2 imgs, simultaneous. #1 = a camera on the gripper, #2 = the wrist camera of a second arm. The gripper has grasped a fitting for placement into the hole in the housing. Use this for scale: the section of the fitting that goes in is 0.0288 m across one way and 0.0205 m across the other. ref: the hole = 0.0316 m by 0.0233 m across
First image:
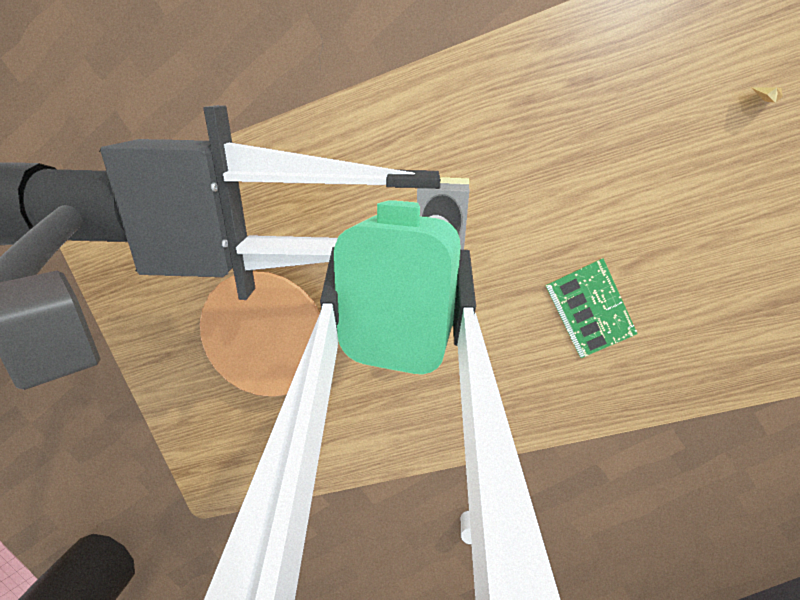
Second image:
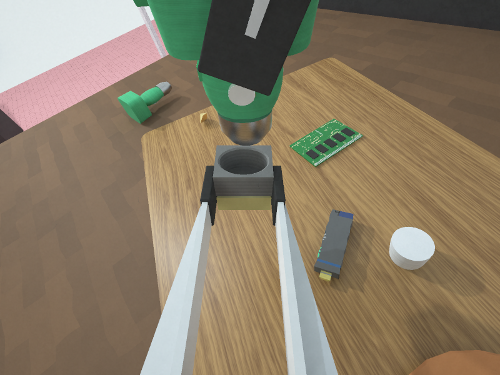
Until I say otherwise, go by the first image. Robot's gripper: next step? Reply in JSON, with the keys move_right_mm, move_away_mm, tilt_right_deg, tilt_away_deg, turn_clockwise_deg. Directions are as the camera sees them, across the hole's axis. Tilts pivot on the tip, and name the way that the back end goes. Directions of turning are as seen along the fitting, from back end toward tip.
{"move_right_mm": -0.2, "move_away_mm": -2.3, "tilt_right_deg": 9, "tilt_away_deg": 2, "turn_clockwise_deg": 0}

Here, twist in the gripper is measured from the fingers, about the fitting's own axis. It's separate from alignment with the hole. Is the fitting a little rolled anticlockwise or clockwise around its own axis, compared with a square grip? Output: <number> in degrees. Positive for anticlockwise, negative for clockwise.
-1
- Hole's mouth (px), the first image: [441, 222]
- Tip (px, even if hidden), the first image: [438, 237]
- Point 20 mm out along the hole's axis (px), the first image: [439, 233]
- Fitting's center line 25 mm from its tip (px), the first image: [428, 251]
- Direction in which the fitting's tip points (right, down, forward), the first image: [0.28, -0.40, 0.87]
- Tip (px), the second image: [246, 136]
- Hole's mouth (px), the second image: [243, 160]
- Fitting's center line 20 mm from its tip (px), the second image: [244, 110]
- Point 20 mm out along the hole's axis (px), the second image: [243, 136]
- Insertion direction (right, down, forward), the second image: [0.00, 0.63, 0.78]
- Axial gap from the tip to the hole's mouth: 19.9 mm
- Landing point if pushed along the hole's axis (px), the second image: [247, 160]
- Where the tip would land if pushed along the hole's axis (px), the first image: [440, 226]

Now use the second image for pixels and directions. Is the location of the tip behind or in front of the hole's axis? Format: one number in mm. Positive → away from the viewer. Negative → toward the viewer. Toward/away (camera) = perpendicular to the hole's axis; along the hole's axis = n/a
-0.1

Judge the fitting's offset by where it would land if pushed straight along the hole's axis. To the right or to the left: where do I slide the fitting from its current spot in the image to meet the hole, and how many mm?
To the left, 2.3 mm

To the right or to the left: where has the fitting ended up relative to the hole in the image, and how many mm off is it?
To the right, 2.3 mm
